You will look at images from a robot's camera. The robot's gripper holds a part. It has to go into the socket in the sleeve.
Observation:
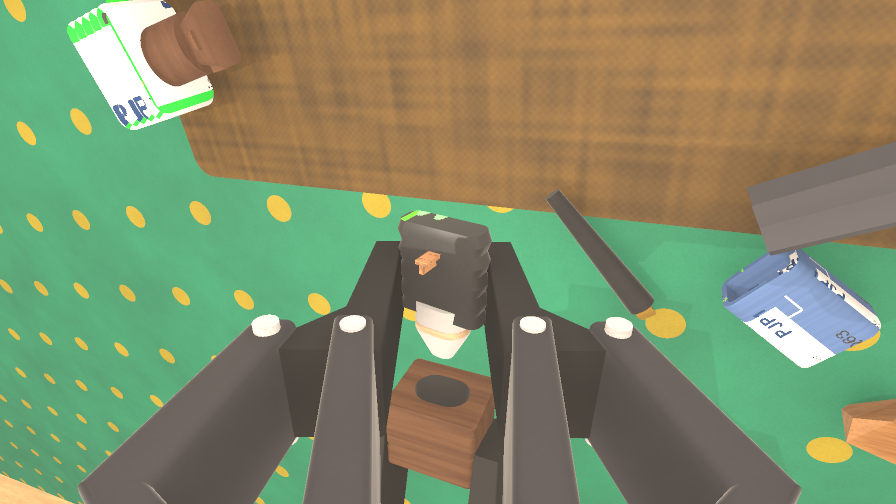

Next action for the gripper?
Roll the part 10° counterclockwise, as seen from its back end. Then guide it straight in.
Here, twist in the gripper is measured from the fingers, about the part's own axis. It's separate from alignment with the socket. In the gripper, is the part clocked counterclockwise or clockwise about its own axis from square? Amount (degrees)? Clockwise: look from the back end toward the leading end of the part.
clockwise, 32°
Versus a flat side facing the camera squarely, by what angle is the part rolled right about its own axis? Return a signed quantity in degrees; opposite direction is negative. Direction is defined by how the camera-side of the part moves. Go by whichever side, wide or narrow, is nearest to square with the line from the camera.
-32
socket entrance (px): (442, 390)
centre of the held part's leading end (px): (442, 352)
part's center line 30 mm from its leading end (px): (443, 251)
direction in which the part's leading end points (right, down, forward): [-0.01, 0.90, 0.44]
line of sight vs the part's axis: 52°
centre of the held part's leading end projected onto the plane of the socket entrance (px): (442, 390)
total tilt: 0°
